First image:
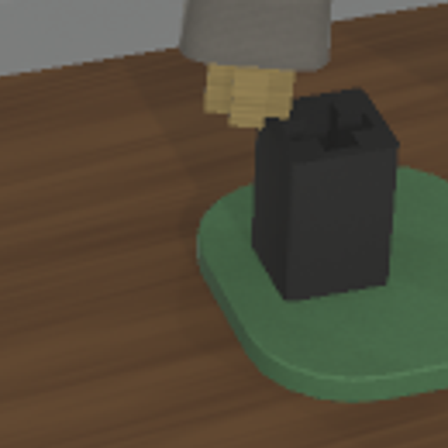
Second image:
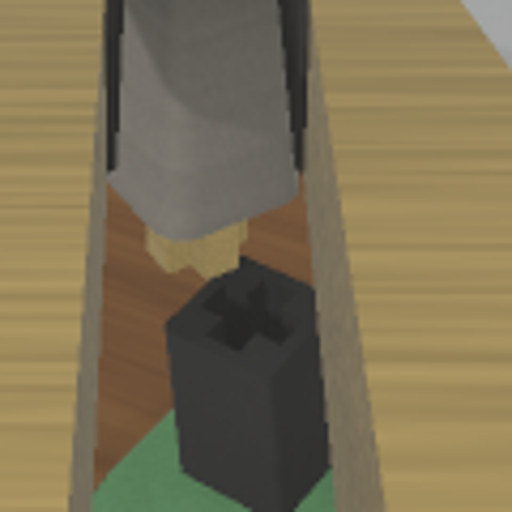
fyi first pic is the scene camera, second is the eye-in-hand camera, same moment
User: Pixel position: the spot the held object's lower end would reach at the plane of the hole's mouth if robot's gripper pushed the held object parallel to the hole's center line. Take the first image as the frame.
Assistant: [246, 125]
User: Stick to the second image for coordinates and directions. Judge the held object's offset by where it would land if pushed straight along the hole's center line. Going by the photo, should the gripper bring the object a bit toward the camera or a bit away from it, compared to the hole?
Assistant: A bit toward the camera, 7.4 mm.
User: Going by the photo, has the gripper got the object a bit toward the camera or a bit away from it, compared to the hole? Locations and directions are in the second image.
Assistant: A bit away from the camera, 7.4 mm.
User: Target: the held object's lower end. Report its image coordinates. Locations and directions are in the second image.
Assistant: [197, 248]
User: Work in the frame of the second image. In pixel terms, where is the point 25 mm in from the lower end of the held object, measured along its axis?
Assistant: [198, 29]
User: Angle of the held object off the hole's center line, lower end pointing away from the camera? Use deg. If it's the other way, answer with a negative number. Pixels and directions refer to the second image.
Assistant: 1
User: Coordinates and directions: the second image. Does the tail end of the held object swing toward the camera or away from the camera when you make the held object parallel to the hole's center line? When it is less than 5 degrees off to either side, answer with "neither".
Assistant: neither
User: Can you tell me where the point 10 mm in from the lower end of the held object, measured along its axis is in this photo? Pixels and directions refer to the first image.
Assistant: [256, 21]
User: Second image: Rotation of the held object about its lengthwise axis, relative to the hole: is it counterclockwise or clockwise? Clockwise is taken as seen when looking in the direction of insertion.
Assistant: Clockwise
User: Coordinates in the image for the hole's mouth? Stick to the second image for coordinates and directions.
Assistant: [252, 313]
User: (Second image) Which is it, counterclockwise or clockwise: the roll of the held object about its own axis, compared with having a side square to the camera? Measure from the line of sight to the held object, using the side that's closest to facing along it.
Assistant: Counterclockwise
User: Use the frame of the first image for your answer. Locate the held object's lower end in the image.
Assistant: [247, 107]
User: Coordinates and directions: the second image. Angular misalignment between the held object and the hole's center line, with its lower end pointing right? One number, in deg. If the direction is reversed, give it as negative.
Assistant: -5
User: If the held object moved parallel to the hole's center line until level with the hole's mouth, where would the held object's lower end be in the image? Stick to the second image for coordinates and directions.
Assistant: [199, 265]
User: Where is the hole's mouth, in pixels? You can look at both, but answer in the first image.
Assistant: [327, 125]
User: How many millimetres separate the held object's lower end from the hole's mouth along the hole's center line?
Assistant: 2.2 mm
